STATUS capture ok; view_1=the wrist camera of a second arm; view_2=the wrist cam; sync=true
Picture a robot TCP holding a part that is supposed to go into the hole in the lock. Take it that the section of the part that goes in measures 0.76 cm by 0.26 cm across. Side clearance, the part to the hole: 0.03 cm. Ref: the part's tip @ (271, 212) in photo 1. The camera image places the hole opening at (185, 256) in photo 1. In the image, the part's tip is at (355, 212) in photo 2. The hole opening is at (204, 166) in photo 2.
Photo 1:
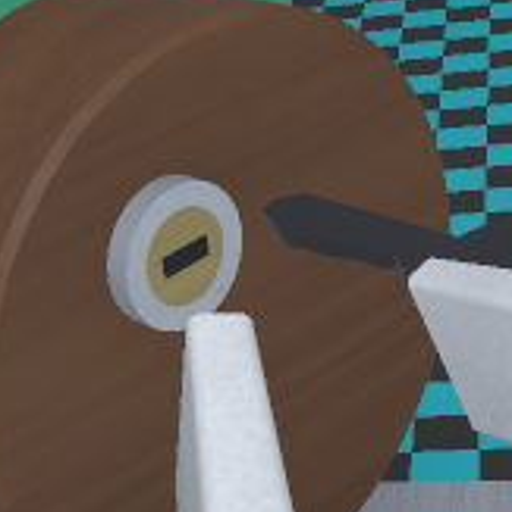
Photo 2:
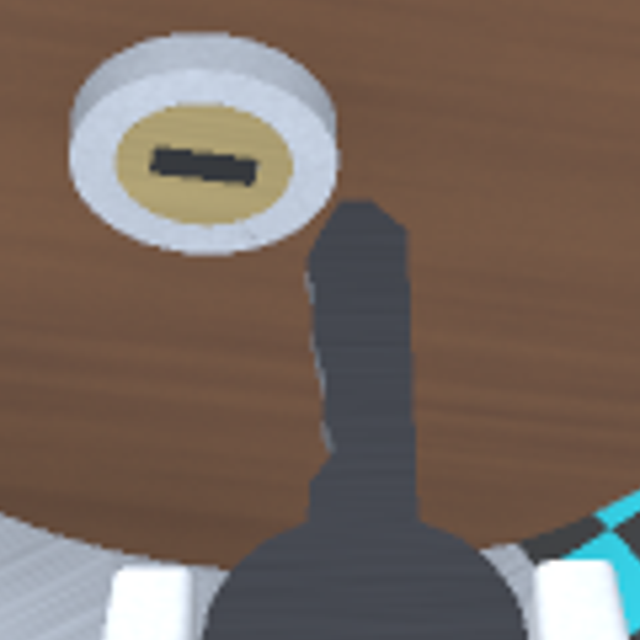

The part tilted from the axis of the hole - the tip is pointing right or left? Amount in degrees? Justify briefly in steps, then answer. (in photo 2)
Tip at (355, 212)
30 mm back along its center line: (362, 547)
If it were straight, that would be at (362, 547)
The difference has a component of 0.0 px right
At about 14.8 px/mm, that's 0.0 / 14.8 = 0.0 mm
Its back end leans asin(0.0 / 30) = 0° that way
So: 0°

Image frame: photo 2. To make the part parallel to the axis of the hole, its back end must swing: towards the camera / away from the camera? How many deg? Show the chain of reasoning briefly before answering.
Tip at (355, 212)
30 mm back along its center line: (362, 547)
If it were straight, that would be at (362, 547)
The difference has a component of 0.0 px towards the camera
At about 8.18 px/mm, that's 0.0 / 8.18 = 0.0 mm
Its back end leans asin(0.0 / 30) = 0° that way
So: 0°

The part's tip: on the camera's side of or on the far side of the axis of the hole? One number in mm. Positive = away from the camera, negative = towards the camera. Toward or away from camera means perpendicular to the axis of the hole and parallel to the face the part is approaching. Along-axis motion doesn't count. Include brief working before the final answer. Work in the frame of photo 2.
Photo 2: tip at (355, 212), hole at (204, 166)
Photo 1: tip at (271, 212), hole at (185, 256)
Let g be the gap along the axis, d the offset away from photo 2's camera, and s the offset to the right in photo 2
s ≈ 11.4 mm
In photo 2 it looks 3.0 mm out along the axis: 0.74 g + 0.68 d - 0.03 s = 3.0
In photo 1 it looks -9.2 mm across the axis (down is positive): 0.66 d - 0.75 s = -9.2
Solving: g = 5.4 mm, d = -1.0 mm
So: -1.0

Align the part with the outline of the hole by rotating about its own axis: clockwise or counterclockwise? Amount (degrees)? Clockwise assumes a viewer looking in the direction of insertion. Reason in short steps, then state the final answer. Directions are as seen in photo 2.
Across its tip, its midline runs from (340, 212) to (370, 211)
Matched to the hole, that would run from (340, 210) to (370, 214)
So it's rolled about 12° counterclockwise
So: Clockwise, 12°
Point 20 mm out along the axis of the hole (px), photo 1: (296, 294)
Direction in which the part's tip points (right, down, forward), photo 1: [-0.63, -0.24, 0.74]
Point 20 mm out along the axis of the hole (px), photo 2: (198, 374)
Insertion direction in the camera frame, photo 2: [-0.02, -0.83, 0.56]
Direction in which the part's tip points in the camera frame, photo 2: [-0.02, -0.83, 0.56]
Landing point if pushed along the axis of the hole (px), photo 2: (354, 159)
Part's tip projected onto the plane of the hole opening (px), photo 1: (242, 203)
